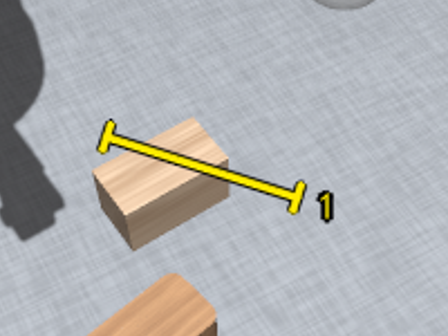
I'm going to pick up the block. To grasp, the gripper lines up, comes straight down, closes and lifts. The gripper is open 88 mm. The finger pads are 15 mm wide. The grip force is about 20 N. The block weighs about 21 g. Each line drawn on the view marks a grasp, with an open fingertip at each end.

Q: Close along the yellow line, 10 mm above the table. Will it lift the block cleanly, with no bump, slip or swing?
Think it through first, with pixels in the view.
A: Open fingertips: (106, 137) and (297, 197)
Way in: clear.
The fingers overlap it by 18 mm from their tips.
Width at the pads: 34 mm
Once gripped, the pads press on it about 10° from head-on.
Weight: about 21 g
Center of mass: (163, 183), 18 mm horizontally from the middle of where it's gripped
The pads can hold that.
Answer: Yes
